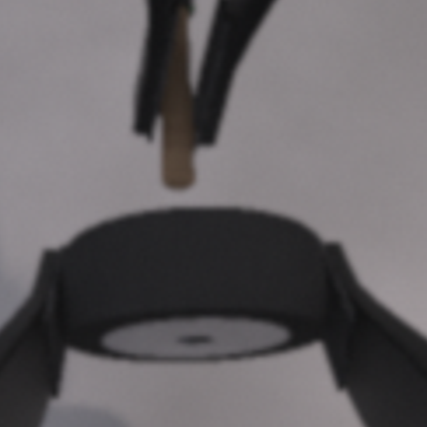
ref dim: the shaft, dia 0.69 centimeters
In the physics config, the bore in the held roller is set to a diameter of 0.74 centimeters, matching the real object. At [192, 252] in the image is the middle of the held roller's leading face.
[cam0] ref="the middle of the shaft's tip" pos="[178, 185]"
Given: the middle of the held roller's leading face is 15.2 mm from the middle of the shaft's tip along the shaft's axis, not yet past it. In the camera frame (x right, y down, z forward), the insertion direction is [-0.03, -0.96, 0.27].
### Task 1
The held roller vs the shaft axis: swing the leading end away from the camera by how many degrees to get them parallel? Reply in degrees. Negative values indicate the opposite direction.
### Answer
0
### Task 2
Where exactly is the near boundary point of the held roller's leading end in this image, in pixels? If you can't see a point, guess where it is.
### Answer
[191, 204]
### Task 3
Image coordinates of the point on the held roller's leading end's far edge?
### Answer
[192, 286]
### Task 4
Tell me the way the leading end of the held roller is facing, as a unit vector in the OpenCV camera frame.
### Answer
[-0.03, -0.96, 0.27]
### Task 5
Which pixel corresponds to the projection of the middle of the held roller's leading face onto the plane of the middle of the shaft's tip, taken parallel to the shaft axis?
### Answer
[189, 180]
